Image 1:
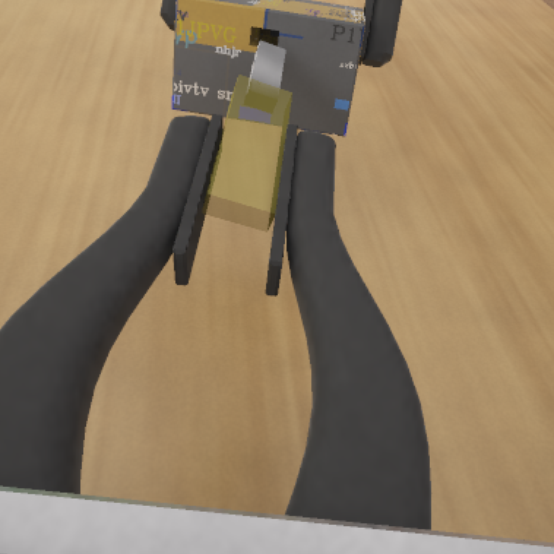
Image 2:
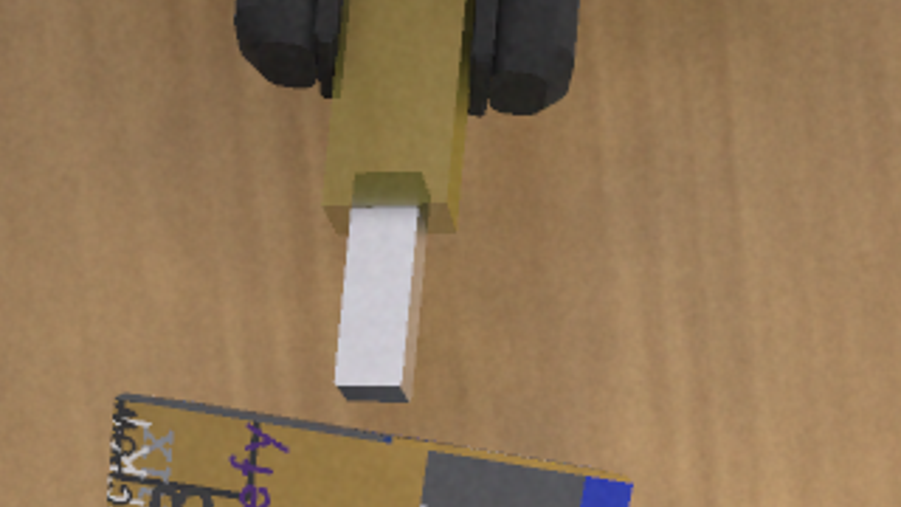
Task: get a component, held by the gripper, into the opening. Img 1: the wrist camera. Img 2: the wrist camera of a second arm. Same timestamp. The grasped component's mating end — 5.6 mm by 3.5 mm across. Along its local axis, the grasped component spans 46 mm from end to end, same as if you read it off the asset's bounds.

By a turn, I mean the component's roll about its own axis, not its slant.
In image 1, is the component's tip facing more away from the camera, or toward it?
Away
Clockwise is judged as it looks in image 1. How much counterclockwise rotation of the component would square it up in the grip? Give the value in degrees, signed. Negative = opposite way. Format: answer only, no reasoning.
13.7
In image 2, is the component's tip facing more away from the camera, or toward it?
Toward
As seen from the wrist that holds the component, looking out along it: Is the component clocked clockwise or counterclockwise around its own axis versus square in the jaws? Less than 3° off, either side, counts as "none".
Clockwise
